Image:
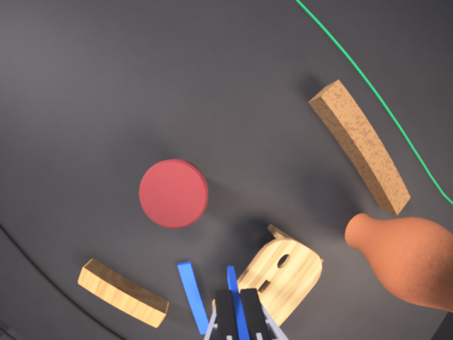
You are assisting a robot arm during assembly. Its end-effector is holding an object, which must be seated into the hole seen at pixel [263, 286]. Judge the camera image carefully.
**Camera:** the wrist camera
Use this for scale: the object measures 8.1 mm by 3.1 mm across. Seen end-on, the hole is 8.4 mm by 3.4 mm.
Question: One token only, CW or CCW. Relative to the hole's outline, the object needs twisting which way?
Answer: CW
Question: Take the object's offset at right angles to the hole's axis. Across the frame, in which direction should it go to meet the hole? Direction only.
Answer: right
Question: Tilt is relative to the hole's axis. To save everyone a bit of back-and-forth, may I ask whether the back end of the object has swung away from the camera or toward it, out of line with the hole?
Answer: Away
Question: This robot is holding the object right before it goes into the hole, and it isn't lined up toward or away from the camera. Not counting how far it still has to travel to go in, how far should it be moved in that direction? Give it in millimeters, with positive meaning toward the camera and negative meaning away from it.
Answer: -18 mm
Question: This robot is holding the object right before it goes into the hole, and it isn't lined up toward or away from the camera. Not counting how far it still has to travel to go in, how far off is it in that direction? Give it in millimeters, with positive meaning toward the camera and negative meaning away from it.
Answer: +18 mm
